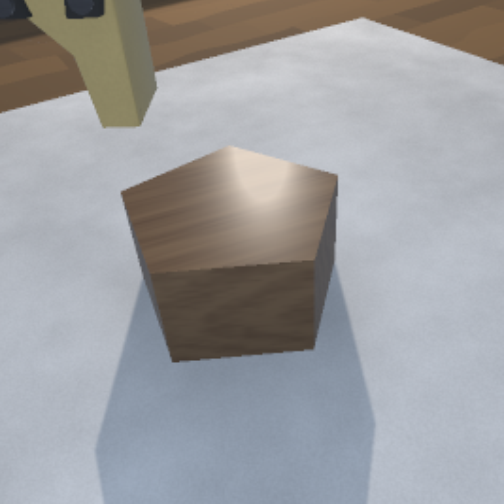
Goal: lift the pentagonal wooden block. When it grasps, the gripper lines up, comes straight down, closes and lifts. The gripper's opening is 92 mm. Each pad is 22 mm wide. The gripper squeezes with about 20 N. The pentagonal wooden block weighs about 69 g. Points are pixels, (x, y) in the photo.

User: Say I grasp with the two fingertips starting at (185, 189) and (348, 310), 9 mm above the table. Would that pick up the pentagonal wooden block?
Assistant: Yes.
